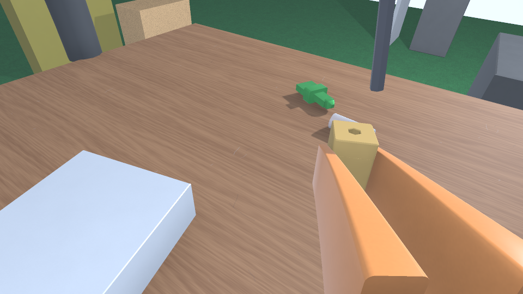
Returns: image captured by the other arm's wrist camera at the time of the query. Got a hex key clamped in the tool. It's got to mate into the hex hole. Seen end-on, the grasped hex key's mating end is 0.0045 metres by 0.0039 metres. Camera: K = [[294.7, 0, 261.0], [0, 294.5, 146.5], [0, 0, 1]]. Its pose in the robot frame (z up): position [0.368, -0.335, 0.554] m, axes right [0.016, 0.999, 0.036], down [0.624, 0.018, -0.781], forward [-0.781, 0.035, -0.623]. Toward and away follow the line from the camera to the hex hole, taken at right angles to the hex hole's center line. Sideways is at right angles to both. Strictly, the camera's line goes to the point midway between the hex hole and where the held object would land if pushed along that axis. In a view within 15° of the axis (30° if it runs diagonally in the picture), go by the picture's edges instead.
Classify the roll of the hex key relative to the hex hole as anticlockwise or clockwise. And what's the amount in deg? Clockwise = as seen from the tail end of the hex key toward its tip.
Unclear from this view: probably between 15° clockwise and 17° anticlockwise. I'd look again from closer, or from another side.
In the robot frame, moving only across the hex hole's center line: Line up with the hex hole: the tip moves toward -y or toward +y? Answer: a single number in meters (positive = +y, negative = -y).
-0.0025
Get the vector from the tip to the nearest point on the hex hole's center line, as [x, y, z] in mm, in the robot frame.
[-3.2, -2.5, -0.3]
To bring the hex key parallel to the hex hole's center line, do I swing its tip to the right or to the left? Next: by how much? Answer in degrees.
Left, 8°
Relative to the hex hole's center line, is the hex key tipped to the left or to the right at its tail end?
Left
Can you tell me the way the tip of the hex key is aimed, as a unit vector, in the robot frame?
[0.13, 0.12, -0.98]
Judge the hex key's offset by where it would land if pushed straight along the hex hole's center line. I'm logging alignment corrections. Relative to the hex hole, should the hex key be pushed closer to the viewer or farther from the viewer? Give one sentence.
It should be pushed farther from the viewer.
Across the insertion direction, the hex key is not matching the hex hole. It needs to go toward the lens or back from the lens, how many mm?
Back from the lens, 1.9 mm.
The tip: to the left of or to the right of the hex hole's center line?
Right
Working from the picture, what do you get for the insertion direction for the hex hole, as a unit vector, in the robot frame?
[0.11, -0.02, -0.99]
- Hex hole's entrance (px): (354, 131)
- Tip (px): (376, 89)
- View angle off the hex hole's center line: 63°
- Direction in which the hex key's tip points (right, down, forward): [0.09, 0.85, 0.51]
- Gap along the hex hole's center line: 0.0173 m
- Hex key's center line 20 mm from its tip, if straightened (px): (394, 23)
